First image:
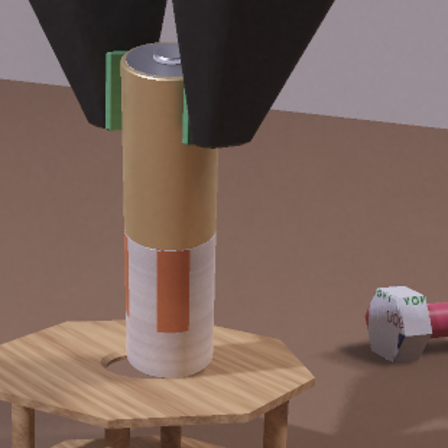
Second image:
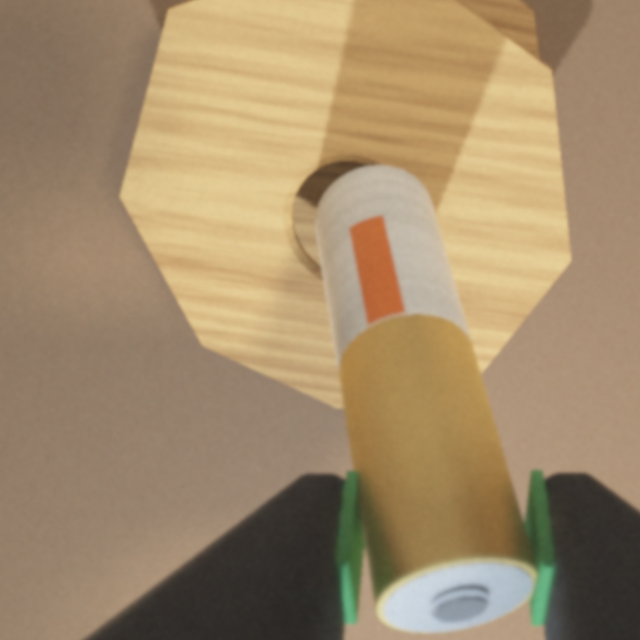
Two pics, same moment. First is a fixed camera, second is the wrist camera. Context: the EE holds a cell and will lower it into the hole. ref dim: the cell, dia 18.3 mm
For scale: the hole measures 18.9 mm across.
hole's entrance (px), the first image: (150, 362)
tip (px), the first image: (169, 354)
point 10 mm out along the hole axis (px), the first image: (151, 317)
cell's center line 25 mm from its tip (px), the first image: (170, 251)
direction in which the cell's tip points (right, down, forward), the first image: [-0.02, 0.80, 0.61]
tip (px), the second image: (374, 220)
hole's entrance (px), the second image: (350, 226)
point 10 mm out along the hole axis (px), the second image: (344, 257)
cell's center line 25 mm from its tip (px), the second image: (400, 337)
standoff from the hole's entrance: 2.5 mm
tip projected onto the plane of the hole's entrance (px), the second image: (375, 213)
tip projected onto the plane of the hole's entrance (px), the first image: (169, 365)
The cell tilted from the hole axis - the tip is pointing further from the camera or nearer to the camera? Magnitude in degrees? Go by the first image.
16 degrees further
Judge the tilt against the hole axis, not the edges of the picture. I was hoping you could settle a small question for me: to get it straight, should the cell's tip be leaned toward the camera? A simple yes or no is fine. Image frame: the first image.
Yes
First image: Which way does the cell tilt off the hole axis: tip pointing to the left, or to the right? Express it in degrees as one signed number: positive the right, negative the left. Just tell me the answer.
+1
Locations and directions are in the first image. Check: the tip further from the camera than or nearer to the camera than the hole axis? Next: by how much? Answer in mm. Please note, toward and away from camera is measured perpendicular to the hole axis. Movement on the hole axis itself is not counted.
1.7 mm nearer
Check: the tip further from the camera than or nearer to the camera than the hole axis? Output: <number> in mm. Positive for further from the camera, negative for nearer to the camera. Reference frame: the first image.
-1.7
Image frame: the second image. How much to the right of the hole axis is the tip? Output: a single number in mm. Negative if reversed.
+3.5
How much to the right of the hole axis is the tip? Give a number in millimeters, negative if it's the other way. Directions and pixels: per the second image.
+3.5
